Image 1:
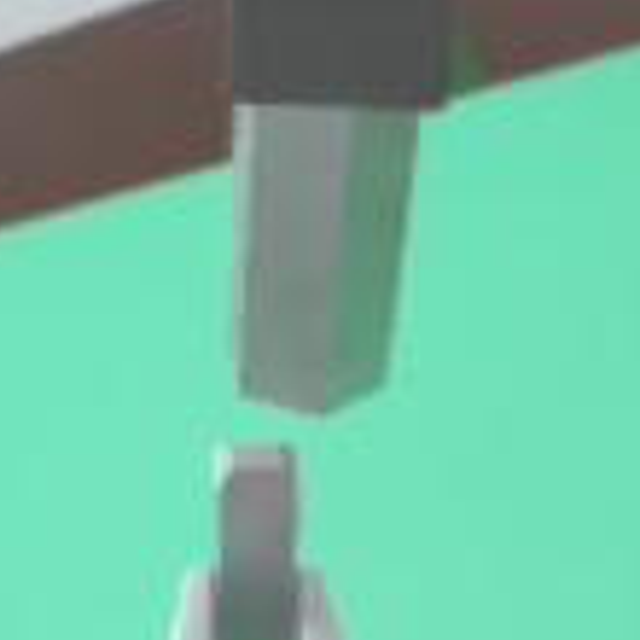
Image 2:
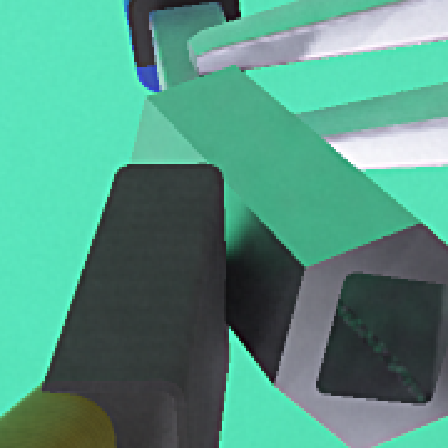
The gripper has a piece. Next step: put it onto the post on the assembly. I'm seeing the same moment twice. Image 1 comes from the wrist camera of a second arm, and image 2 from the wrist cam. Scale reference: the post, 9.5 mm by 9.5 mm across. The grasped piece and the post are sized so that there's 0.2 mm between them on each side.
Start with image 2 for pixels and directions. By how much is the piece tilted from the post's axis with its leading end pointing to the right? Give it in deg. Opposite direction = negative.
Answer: -10.8
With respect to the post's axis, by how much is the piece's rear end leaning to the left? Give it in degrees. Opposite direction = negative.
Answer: -10.8
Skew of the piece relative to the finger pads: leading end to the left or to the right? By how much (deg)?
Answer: 20.0 deg left
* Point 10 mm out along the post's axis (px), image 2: (236, 197)
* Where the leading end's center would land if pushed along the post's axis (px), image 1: (301, 446)
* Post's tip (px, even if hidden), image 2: (225, 162)
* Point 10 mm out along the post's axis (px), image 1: (258, 376)
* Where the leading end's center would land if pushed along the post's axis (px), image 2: (202, 120)
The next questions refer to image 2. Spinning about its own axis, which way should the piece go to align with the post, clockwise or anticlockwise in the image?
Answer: It should go anticlockwise.
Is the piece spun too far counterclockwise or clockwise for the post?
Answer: Clockwise
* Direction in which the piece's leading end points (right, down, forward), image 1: [-0.03, 0.85, 0.53]
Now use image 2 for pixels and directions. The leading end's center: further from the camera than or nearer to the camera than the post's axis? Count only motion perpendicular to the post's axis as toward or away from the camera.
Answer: Nearer
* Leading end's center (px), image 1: (304, 367)
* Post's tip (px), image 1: (256, 455)
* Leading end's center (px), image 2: (211, 153)
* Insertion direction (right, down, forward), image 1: [0.00, 0.93, 0.37]
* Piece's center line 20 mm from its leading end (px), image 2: (272, 217)
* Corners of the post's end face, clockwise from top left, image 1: (221, 438), (289, 438), (293, 473), (222, 473)
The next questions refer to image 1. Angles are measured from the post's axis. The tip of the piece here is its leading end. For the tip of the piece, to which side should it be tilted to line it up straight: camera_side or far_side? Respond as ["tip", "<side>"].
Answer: ["tip", "camera_side"]
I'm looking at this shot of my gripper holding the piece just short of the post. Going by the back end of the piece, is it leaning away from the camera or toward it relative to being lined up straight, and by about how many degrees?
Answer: Toward the camera, 10.5°
